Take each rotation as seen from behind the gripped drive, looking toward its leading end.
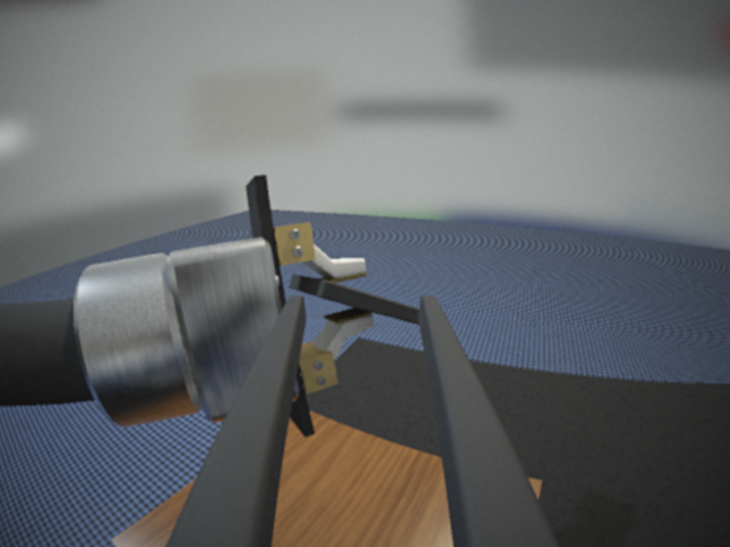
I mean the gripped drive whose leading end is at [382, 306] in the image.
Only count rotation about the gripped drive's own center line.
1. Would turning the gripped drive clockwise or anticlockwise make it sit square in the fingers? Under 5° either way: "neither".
Clockwise
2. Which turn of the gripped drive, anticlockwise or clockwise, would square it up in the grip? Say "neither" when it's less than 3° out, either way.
Clockwise
